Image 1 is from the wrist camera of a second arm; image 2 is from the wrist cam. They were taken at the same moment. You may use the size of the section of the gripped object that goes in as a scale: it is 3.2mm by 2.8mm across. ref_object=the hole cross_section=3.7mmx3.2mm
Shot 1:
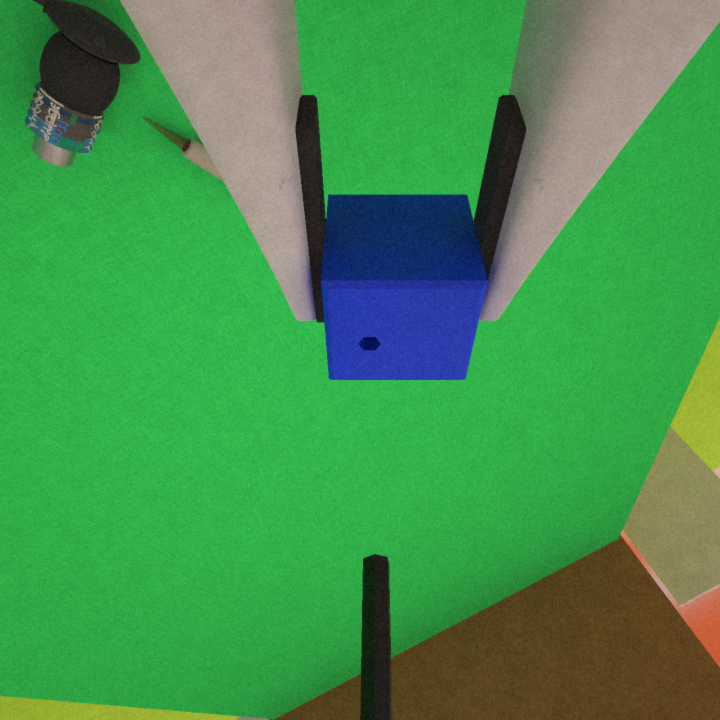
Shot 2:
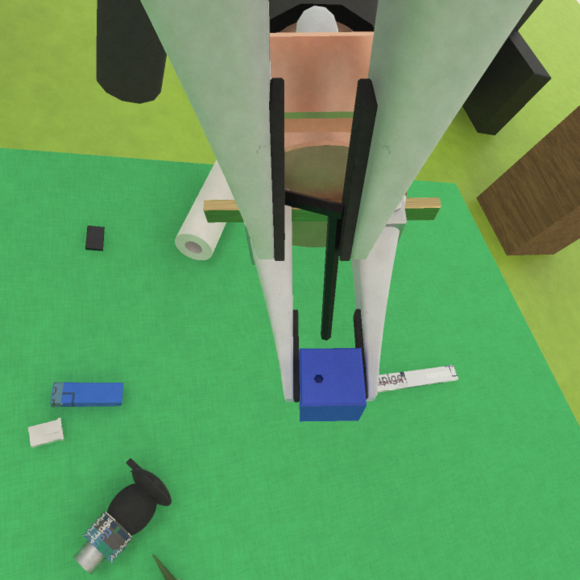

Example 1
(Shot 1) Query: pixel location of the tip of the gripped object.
[376, 559]
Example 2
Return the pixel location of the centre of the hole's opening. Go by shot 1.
[369, 343]
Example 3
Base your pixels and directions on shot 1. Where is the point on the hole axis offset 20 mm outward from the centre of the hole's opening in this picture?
[370, 452]
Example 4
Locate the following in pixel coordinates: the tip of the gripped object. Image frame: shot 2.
[325, 336]
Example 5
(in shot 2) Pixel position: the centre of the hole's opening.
[318, 378]
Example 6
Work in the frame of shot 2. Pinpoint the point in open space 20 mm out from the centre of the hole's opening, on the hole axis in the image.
[321, 358]
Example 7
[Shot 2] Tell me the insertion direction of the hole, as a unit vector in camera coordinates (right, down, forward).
[0.00, 0.50, 0.86]
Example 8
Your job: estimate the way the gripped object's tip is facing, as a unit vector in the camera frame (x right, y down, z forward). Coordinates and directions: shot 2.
[0.02, 0.59, 0.81]
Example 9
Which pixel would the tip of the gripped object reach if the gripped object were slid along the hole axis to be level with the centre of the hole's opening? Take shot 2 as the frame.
[320, 375]
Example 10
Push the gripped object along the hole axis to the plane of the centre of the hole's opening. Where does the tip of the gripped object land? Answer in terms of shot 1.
[372, 338]
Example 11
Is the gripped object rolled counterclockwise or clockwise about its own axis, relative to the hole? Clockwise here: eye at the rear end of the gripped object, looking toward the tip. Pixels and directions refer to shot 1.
Clockwise
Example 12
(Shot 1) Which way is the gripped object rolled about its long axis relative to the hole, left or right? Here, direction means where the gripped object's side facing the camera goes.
Right
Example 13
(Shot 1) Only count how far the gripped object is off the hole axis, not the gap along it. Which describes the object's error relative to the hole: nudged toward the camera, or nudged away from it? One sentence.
It's nudged toward the camera.
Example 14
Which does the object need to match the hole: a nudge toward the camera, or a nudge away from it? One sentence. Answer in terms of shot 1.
It needs a nudge away from the camera.
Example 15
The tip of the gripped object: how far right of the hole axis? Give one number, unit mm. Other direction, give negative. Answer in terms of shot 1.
0.6
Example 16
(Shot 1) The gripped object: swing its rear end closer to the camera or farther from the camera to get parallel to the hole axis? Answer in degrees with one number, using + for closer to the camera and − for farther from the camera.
-6.0
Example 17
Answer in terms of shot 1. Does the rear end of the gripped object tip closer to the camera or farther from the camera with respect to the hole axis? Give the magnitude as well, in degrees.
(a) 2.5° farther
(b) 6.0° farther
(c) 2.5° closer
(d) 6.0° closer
d
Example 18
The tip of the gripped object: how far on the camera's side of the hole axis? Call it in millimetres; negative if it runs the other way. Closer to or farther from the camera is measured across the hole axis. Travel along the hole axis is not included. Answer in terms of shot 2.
-1.4
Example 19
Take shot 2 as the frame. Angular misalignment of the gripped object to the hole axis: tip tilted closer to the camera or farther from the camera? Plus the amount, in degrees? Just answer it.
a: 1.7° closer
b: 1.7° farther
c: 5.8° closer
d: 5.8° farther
c
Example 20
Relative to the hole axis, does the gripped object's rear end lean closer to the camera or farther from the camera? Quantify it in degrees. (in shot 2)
Farther, 5.8°
